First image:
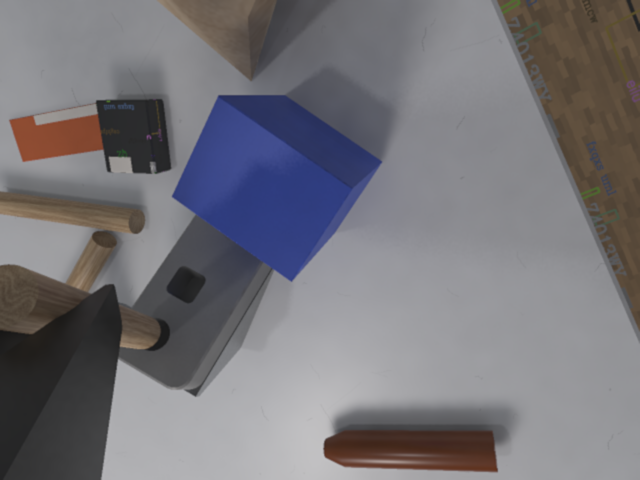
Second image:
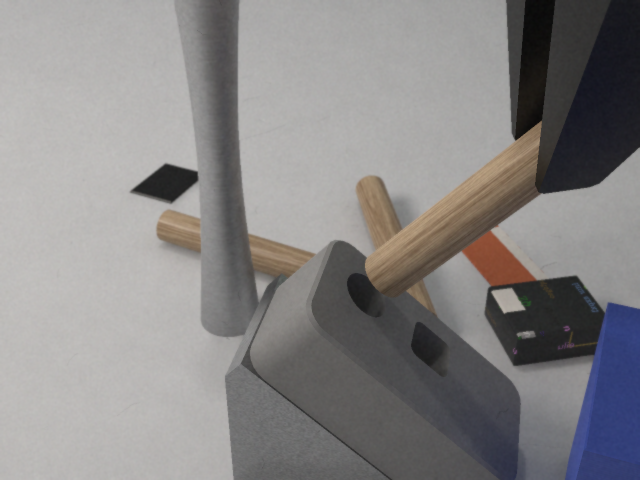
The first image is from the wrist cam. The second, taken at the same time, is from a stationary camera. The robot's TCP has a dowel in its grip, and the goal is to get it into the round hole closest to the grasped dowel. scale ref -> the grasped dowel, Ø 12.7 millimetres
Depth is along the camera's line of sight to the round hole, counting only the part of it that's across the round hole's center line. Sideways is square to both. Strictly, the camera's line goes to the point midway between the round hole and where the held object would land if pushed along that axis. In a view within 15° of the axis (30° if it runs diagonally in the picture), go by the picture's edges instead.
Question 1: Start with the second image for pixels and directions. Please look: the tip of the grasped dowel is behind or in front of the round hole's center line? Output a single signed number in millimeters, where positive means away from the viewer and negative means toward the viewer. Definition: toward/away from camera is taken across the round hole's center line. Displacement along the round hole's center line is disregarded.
0.9

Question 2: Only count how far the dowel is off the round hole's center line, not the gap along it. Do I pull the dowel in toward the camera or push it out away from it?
Pull it in toward the camera, 0.9 mm.

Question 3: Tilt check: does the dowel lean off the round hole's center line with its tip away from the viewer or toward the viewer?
Away

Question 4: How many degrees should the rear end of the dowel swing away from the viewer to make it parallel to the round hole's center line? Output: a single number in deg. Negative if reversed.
2.9
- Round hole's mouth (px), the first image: (153, 334)
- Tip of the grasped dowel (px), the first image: (143, 332)
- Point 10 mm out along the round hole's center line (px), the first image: (144, 331)
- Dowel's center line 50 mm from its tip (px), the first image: (89, 318)
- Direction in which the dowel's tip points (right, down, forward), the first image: [-0.09, 0.28, 0.95]
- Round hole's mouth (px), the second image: (366, 294)
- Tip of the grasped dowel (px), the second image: (384, 275)
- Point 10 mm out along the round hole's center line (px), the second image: (392, 274)
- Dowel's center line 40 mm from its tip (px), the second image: (499, 189)
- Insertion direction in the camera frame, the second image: [-0.63, 0.55, 0.56]
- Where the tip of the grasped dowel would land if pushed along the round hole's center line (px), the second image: (365, 290)
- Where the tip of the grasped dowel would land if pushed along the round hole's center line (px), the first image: (149, 334)
